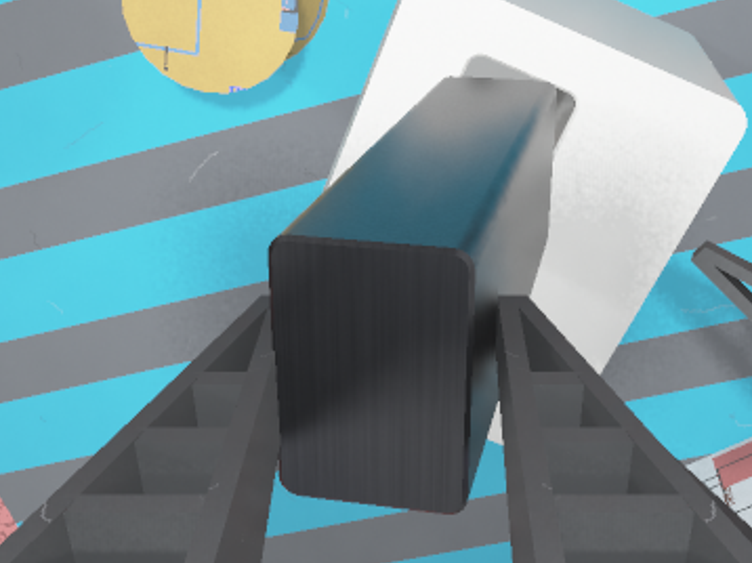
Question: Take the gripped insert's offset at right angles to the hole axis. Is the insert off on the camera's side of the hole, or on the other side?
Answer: the camera's side
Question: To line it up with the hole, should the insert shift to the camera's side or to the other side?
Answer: the other side
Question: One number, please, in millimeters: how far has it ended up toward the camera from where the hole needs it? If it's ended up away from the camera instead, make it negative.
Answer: +1.1 mm
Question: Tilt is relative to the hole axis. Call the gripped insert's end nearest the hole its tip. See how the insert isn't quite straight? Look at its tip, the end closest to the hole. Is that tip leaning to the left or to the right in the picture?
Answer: Right
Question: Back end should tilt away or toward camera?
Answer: away
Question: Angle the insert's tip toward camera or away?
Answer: toward
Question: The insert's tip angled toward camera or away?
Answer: away
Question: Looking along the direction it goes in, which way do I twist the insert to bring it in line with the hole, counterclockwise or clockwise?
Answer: Twist it 23° clockwise.
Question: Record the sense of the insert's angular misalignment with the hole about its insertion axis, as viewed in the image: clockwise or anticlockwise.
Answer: anticlockwise
